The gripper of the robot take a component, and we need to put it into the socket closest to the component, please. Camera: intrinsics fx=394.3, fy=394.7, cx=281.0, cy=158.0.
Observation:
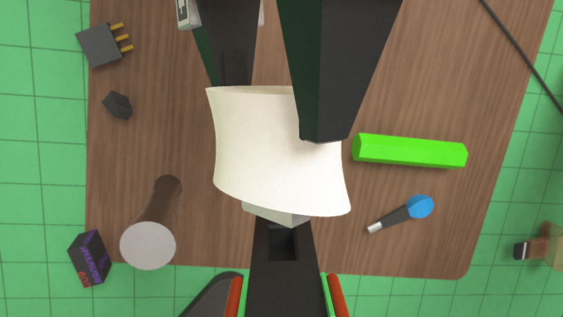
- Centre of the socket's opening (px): (281, 241)
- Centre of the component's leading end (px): (274, 215)
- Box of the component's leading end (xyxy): [243, 203, 308, 228]
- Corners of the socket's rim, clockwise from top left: (269, 226), (292, 225), (295, 258), (268, 259)
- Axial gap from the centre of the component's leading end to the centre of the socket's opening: 15.4 mm
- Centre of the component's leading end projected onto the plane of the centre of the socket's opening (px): (276, 261)
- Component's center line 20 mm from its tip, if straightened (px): (272, 149)
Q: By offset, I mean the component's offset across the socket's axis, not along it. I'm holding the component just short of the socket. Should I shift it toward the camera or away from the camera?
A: I should shift it away from the camera.
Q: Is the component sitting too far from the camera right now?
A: No
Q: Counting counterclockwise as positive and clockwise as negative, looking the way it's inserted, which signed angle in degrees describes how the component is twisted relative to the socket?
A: 44°
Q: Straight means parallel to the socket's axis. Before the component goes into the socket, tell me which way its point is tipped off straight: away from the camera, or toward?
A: Toward
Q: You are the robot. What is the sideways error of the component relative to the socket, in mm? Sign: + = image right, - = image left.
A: -1.8 mm
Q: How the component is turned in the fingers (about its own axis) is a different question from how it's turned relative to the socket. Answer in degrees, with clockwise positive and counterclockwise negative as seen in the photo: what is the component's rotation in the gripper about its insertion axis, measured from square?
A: -18°
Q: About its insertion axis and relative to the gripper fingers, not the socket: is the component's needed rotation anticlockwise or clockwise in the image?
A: clockwise
